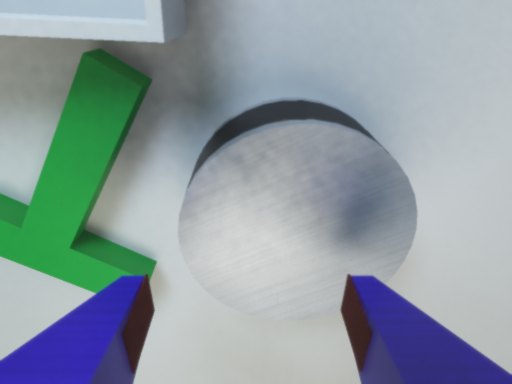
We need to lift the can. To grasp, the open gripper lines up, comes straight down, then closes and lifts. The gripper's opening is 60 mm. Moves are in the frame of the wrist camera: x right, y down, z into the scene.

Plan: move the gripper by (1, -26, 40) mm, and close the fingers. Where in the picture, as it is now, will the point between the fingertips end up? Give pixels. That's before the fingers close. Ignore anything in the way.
(253, 204)

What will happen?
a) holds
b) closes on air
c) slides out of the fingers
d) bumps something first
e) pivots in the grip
d

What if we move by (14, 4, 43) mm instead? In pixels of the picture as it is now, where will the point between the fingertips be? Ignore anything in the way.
(282, 272)

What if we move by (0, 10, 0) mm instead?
(248, 325)

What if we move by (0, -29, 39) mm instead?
(250, 197)

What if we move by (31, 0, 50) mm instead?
(316, 259)

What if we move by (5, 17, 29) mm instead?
(262, 313)

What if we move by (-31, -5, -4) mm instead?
(142, 280)
